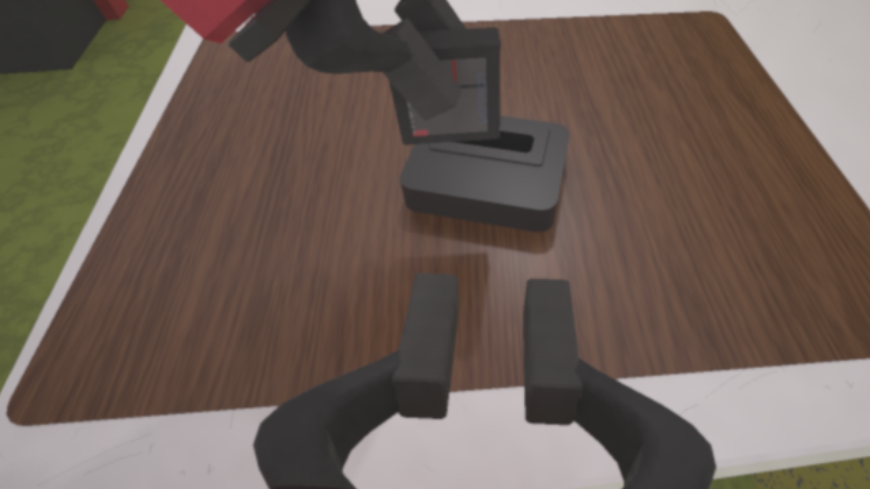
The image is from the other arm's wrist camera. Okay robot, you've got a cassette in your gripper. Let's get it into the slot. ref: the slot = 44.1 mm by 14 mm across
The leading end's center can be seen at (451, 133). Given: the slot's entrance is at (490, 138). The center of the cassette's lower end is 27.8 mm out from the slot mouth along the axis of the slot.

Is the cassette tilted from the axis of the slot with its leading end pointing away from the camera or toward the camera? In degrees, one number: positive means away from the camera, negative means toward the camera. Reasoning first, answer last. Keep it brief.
Leading end at (451, 133)
30 mm back along its center line: (444, 72)
If it were straight, that would be at (445, 70)
The difference has a component of 1.9 px toward the camera
At about 1.56 px/mm, that's 1.9 / 1.56 = 1.2 mm
Its upper end leans asin(1.2 / 30) = 2° that way, so its leading end points away from the camera
Final answer: 2
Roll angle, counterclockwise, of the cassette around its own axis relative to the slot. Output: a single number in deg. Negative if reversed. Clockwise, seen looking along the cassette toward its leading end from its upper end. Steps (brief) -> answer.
Across its leading end, its midline runs from (403, 136) to (498, 130)
Matched to the slot, that would run from (406, 127) to (497, 140)
So it's rolled about 17° counterclockwise
Final answer: 17
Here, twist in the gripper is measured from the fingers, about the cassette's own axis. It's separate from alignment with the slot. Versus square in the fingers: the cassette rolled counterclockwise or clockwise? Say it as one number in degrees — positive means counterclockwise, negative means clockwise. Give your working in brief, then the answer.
Across its leading end, its midline runs from (403, 136) to (498, 130)
Square in the fingers, that would run from (406, 127) to (497, 140)
So it's rolled about 18° counterclockwise
Final answer: 18
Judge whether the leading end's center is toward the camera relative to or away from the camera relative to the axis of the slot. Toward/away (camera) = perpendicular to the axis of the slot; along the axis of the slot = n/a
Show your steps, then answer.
Leading end at (451, 133), slot at (490, 138)
Gap along the axis ≈ 27.8 mm
Pushed straight in, it lands at (455, 180)
Its miss has a component of 40.6 px toward the camera
Scale that way ≈ 1.41 px/mm
Offset = 40.6 / 1.41 = 28.8 mm
Final answer: Toward
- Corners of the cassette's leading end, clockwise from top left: (403, 128), (496, 122), (499, 138), (403, 145)
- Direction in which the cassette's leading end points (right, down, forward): [0.01, 0.57, 0.82]
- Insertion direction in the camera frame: [0.00, 0.60, 0.80]
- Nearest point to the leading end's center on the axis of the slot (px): (490, 91)
